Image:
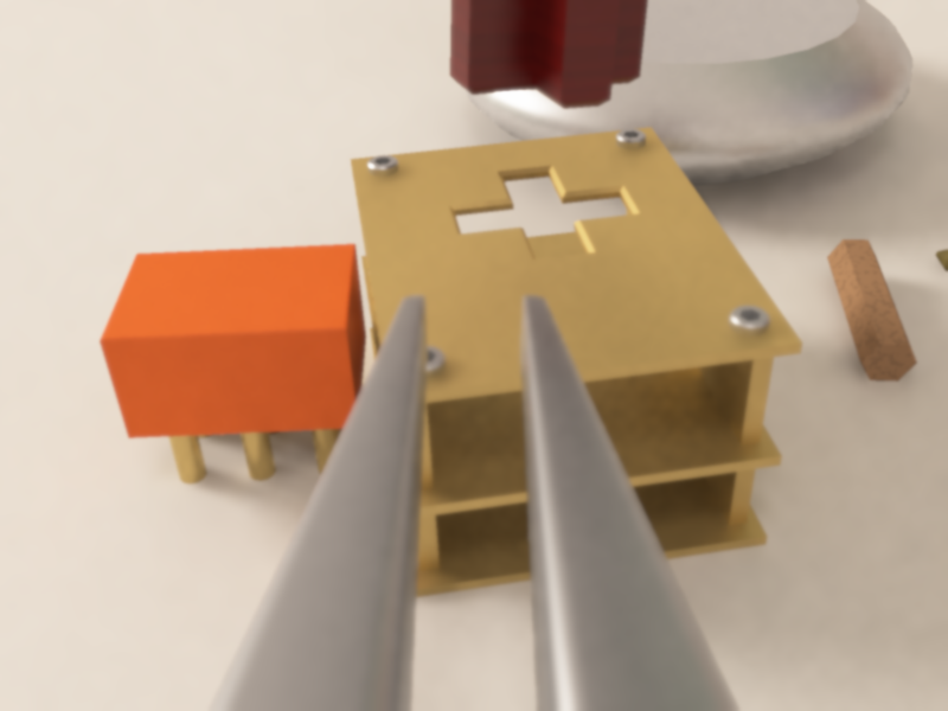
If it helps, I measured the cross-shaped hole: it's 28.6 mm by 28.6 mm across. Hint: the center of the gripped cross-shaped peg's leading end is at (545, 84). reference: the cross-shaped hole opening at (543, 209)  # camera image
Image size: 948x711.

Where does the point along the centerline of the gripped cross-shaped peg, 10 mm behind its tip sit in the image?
(549, 16)
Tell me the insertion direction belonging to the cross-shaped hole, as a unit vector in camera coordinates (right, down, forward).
[0.04, 0.80, 0.60]
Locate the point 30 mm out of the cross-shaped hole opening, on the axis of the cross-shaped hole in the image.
(543, 30)
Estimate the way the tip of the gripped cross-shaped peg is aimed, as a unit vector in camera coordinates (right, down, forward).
[-0.03, 0.87, 0.49]
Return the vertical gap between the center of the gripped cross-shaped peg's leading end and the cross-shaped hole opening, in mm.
22.1 mm
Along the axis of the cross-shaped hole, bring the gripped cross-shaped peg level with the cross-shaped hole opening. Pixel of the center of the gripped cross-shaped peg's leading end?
(544, 212)
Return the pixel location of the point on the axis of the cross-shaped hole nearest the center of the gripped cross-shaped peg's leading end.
(543, 81)
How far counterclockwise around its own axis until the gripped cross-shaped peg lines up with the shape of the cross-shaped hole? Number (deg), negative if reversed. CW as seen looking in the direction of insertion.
-11
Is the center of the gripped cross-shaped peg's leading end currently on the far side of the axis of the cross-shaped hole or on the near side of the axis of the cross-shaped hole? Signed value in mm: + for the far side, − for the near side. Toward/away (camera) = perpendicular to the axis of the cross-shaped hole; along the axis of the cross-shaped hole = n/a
-1.1
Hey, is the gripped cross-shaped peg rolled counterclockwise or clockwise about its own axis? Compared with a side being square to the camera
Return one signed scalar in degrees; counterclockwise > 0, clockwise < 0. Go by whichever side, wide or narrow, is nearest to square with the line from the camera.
25
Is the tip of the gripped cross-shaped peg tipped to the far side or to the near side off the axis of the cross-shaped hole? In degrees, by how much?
near side, 8°
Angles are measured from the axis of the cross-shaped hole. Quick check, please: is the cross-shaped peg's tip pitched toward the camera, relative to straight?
Yes
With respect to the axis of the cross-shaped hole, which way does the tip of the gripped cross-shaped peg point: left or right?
left
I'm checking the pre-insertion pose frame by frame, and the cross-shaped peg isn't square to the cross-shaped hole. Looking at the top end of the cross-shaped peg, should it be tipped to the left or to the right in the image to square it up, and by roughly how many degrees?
To the left, about 3°
